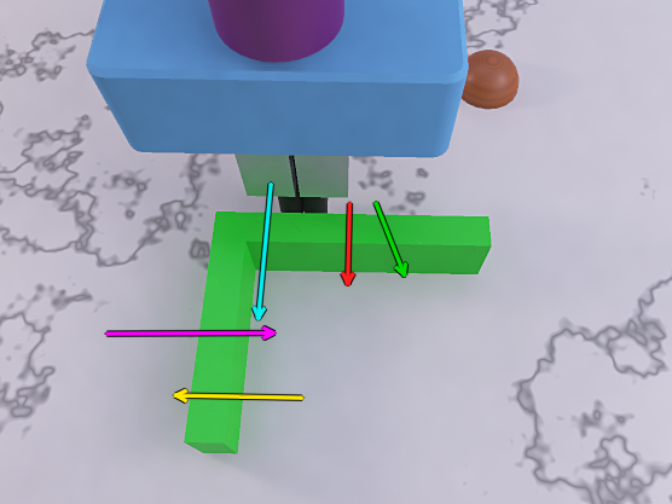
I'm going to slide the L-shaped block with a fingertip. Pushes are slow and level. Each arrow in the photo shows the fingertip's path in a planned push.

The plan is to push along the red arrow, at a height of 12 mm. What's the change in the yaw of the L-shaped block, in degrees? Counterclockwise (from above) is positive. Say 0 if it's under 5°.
-17
